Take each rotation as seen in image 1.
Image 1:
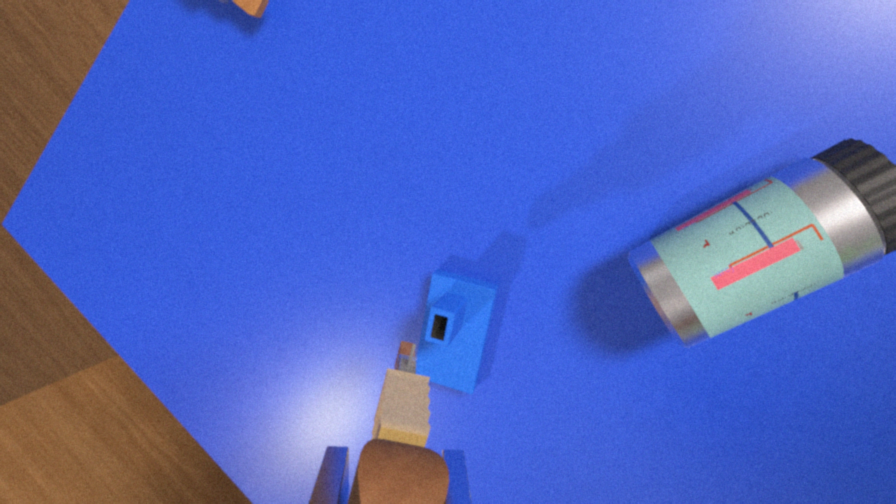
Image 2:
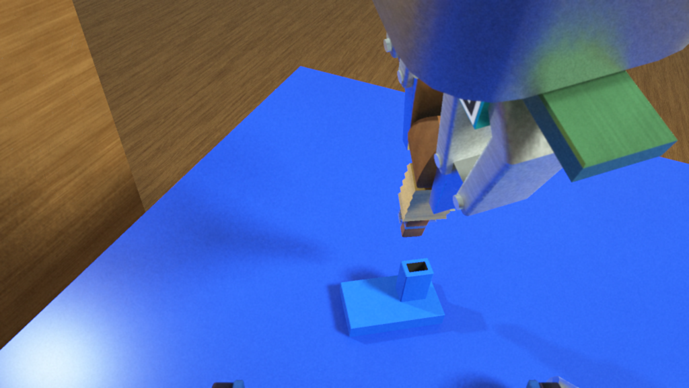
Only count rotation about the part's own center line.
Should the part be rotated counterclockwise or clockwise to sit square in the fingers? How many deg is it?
Counterclockwise, 11°

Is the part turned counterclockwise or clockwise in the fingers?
Clockwise
